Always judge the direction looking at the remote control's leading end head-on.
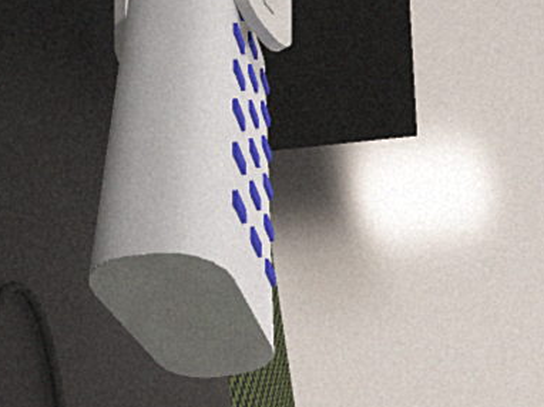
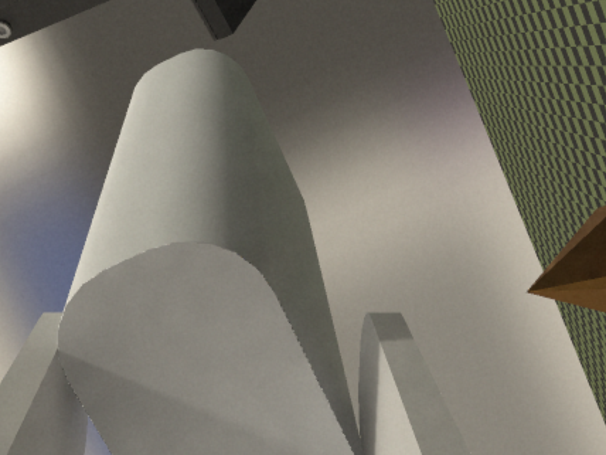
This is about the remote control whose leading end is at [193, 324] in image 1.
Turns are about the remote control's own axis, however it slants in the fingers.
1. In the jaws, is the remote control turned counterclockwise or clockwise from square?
clockwise
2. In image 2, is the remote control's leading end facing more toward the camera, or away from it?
away
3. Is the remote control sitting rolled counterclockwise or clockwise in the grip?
clockwise
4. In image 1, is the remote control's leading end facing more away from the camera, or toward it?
toward
